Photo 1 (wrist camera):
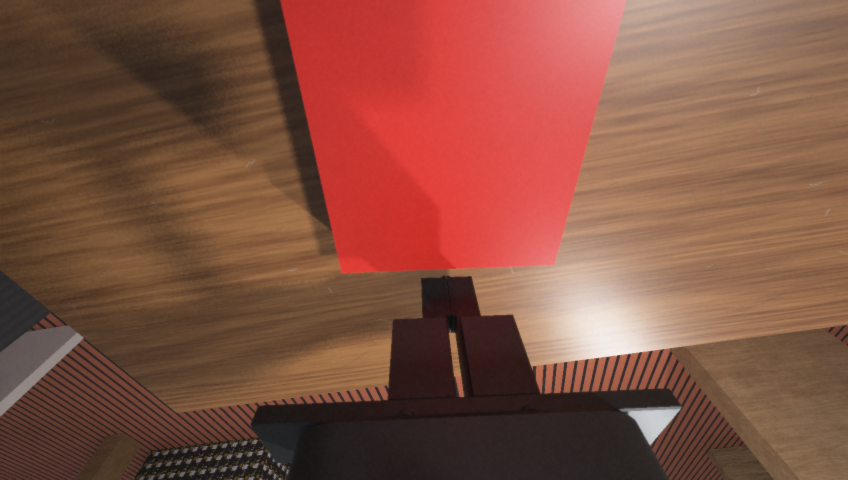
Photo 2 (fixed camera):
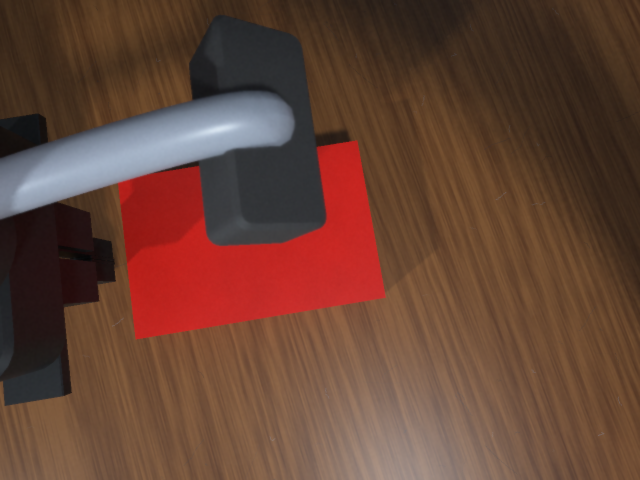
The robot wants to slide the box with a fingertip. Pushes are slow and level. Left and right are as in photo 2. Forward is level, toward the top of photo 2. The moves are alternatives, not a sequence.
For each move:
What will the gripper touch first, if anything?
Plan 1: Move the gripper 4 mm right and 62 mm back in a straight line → Nothing
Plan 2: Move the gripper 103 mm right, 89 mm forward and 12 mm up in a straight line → The box
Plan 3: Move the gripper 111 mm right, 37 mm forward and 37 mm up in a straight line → The box
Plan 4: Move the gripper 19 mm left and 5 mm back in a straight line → Nothing
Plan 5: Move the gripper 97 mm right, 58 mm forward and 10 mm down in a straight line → The box
